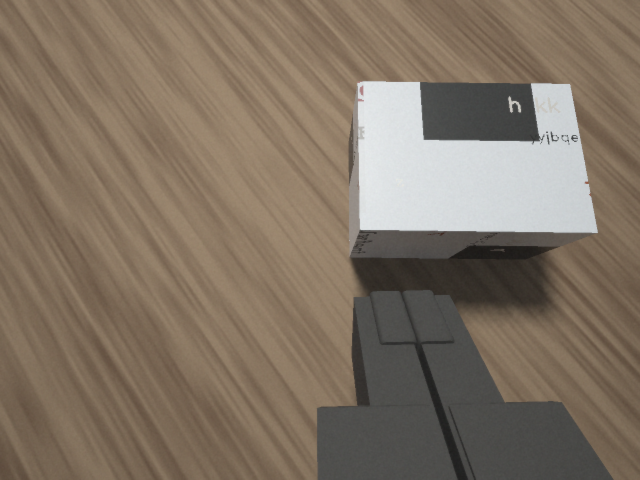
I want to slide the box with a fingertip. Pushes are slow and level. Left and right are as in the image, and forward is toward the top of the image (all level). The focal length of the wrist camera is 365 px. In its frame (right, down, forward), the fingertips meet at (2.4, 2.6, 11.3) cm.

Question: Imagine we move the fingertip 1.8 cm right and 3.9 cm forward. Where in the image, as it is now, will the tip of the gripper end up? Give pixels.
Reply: (445, 204)

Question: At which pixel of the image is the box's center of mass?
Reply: (449, 178)

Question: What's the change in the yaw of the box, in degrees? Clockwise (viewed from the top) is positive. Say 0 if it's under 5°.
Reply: 0
